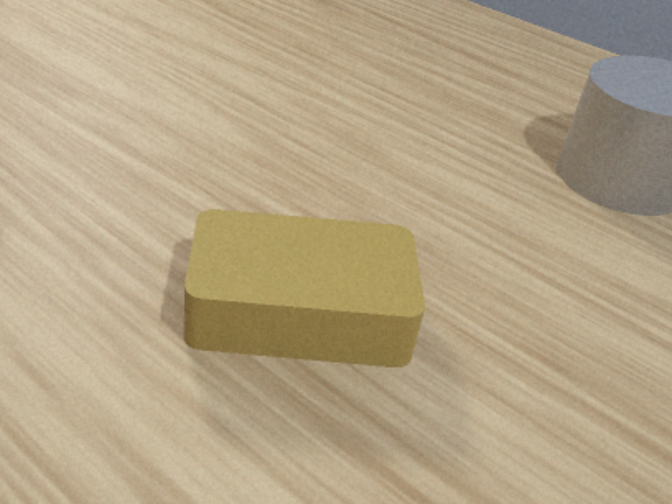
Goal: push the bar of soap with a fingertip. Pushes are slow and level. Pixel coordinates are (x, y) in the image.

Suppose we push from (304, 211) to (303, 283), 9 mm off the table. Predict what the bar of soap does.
It slides along with almost no turn.
